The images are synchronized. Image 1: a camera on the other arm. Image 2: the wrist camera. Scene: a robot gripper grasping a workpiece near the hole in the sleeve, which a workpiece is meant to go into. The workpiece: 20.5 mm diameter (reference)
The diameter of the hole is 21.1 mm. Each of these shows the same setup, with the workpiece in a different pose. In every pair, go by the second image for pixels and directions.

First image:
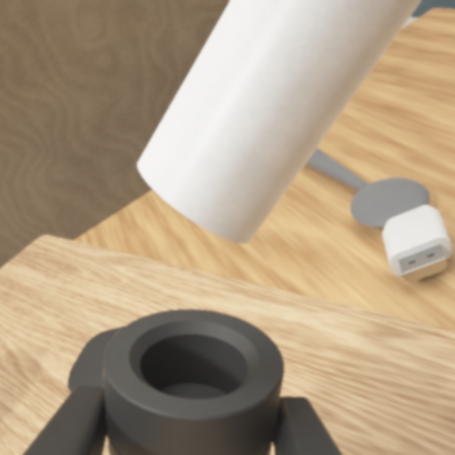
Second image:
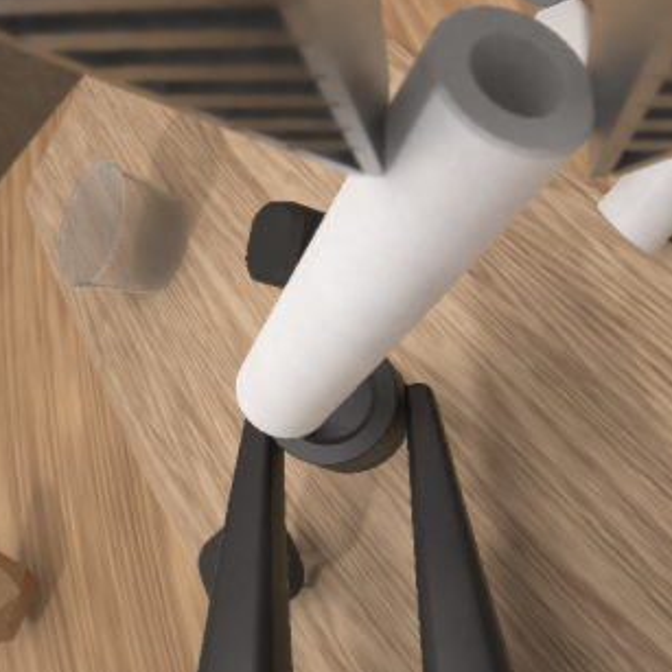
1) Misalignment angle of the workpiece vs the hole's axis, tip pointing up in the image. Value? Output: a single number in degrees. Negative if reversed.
-9
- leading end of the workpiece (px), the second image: [284, 391]
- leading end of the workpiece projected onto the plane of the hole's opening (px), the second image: [324, 415]

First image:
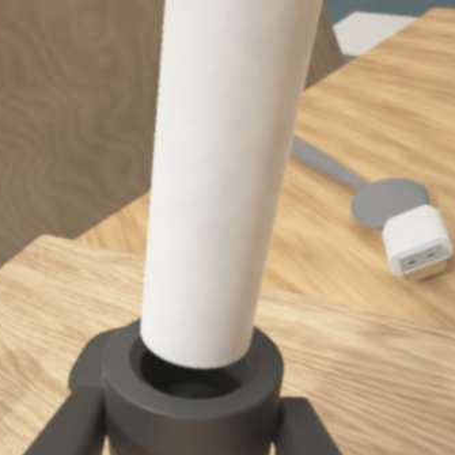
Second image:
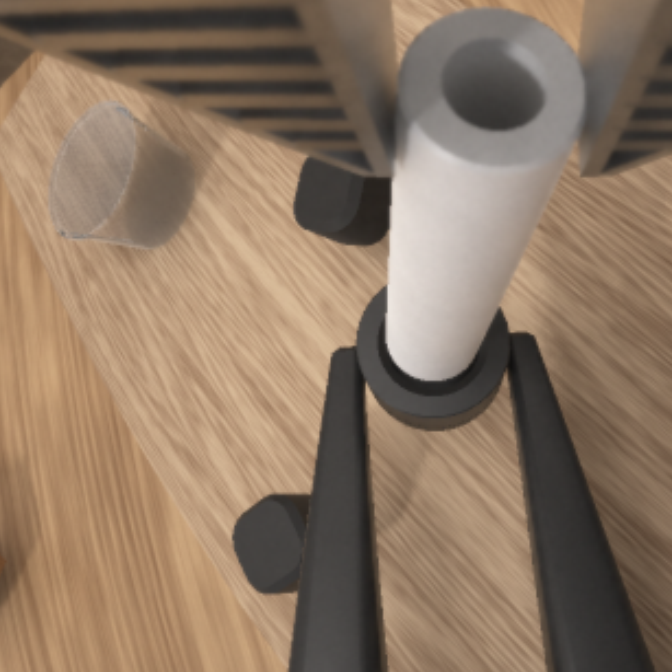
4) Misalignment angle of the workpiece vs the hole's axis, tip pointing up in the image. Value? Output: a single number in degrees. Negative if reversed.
0
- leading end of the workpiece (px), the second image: [432, 335]
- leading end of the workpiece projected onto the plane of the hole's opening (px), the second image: [433, 341]

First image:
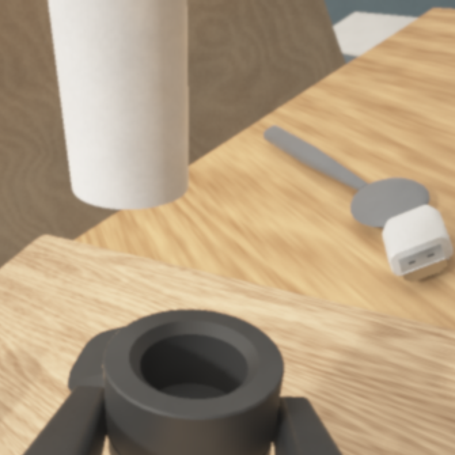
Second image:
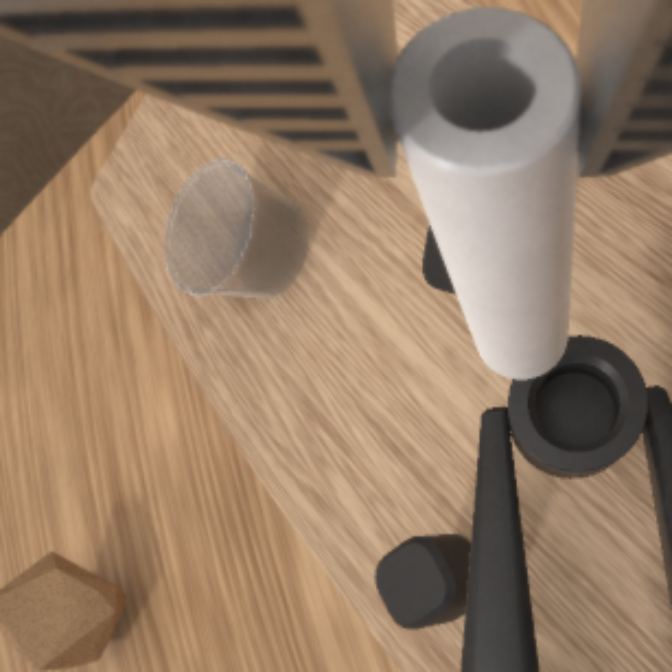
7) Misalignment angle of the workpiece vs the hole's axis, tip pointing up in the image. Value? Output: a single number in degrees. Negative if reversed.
0
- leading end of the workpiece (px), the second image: [521, 334]
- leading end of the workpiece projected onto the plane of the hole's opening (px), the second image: [520, 360]

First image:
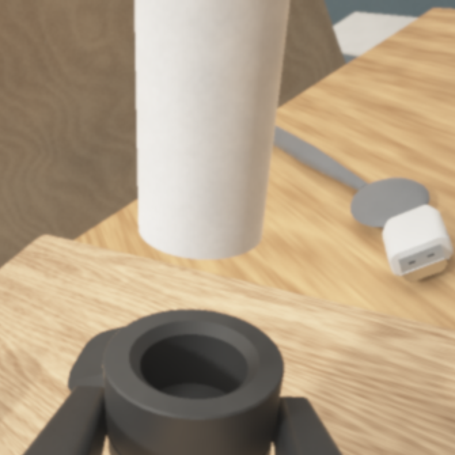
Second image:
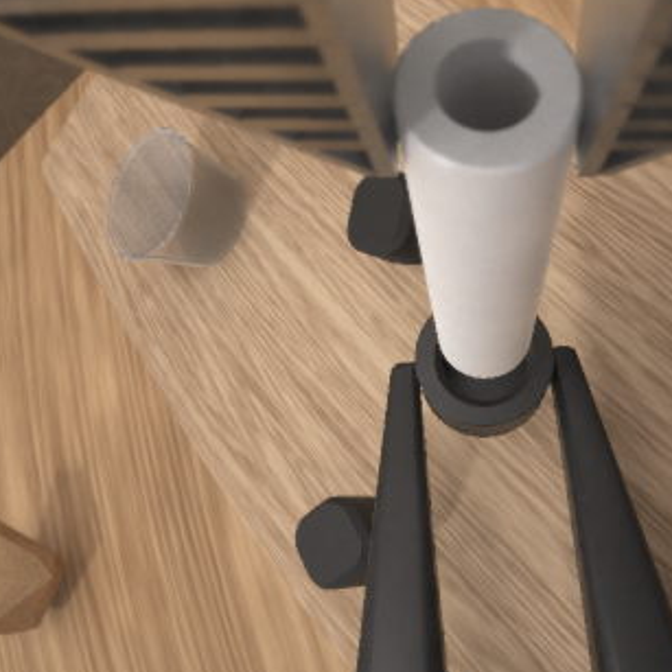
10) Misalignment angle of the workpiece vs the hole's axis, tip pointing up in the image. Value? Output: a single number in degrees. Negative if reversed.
0
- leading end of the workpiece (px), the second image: [484, 333]
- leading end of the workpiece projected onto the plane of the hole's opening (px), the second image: [484, 357]
